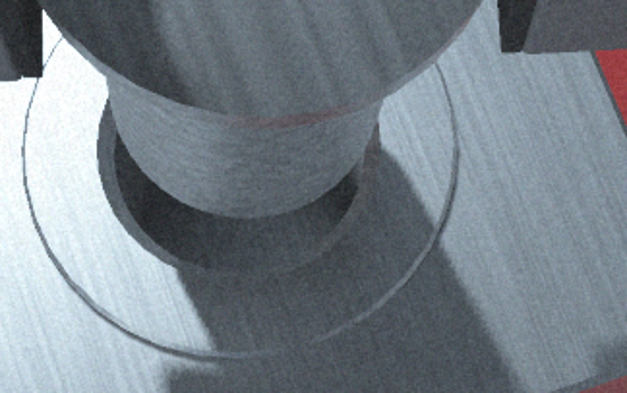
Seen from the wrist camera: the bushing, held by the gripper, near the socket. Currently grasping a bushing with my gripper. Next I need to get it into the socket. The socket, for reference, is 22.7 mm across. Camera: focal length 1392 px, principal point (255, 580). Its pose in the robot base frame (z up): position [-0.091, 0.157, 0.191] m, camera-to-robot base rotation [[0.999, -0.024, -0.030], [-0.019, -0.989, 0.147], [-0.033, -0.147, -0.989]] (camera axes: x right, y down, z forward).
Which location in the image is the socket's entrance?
(238, 145)
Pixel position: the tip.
(245, 82)
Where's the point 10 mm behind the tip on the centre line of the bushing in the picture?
(248, 31)
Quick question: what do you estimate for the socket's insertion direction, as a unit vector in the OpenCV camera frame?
[0.03, 0.15, 0.99]
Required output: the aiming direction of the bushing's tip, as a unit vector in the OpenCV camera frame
[-0.03, 0.03, 1.00]
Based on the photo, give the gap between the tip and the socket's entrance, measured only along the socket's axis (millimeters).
11.3
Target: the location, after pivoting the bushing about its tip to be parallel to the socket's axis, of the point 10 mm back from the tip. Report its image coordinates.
(240, 15)
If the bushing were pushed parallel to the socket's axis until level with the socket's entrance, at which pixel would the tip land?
(250, 145)
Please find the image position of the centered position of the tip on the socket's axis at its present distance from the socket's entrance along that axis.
(231, 82)
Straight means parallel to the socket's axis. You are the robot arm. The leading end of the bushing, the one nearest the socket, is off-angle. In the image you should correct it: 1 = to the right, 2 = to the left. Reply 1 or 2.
1
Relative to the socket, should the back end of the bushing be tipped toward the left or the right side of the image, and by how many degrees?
Toward the left side, 3 degrees
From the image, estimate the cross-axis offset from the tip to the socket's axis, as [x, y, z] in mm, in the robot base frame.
[-1.1, 0.1, 0.0]
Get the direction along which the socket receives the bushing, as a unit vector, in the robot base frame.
[0.00, 0.00, -1.00]
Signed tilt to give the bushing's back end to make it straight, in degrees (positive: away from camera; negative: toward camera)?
+7°
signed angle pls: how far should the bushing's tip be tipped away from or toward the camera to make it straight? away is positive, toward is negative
-7°
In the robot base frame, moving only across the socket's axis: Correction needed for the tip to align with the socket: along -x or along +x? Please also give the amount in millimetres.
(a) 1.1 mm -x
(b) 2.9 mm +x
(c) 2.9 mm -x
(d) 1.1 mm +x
a
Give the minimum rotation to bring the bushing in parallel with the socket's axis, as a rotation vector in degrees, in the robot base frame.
[-7, -4, 0]
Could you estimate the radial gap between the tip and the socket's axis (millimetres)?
1.1
